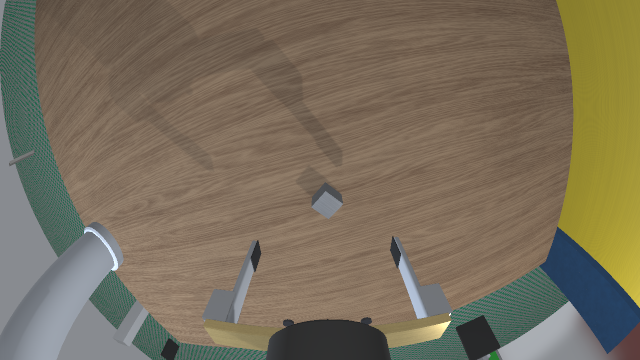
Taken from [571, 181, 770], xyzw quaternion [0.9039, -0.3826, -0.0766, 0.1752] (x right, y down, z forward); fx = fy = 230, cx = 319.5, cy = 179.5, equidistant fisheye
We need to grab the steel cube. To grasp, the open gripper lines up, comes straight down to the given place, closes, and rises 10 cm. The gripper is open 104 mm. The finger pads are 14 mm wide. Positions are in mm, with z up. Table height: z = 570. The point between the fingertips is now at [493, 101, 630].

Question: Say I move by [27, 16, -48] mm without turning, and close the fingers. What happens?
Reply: It slips out as the fingers close.

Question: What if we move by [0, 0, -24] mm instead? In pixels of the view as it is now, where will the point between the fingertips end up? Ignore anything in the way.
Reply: [325, 229]

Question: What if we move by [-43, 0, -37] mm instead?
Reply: [294, 247]
